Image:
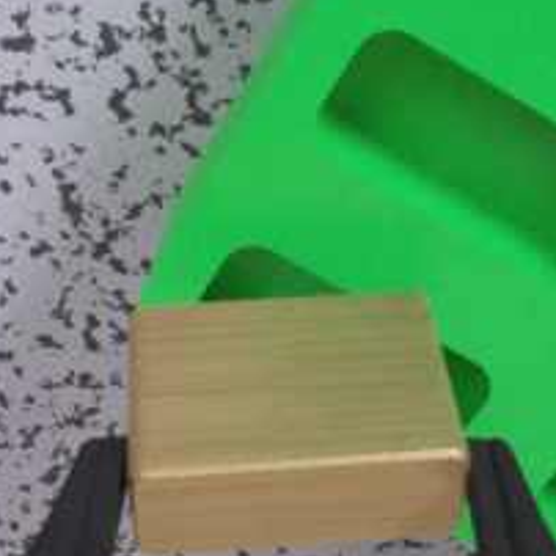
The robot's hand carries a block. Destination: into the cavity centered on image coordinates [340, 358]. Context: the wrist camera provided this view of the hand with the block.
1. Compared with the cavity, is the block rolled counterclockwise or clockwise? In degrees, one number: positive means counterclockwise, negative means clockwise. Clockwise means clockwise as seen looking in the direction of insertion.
30
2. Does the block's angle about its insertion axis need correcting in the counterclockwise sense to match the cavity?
No.
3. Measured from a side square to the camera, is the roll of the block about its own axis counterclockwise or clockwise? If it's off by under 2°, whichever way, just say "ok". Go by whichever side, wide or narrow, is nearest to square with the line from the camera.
Clockwise
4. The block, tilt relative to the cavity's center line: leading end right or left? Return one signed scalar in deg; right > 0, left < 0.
-10
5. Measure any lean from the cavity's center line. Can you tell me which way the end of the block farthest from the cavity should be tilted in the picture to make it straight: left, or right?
Left
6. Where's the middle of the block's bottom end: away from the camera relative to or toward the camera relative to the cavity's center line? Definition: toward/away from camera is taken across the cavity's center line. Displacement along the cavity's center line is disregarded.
Toward
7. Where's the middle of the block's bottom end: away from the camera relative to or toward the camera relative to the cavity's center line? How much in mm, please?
Toward, 8.7 mm
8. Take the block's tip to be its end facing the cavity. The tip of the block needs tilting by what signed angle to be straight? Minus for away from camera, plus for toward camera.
-10°
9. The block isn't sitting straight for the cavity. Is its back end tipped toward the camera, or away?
Away
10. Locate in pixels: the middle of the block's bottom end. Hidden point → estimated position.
(279, 338)
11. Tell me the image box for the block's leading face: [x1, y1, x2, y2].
[132, 290, 423, 384]
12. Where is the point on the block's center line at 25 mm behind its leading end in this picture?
(300, 499)
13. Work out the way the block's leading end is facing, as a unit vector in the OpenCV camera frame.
[-0.11, -0.65, 0.75]
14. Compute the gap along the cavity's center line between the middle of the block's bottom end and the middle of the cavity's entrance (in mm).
11.2 mm
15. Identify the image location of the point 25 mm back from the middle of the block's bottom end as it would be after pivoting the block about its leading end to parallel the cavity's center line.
(259, 465)
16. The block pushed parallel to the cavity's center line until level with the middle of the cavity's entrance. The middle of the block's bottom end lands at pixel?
(287, 292)
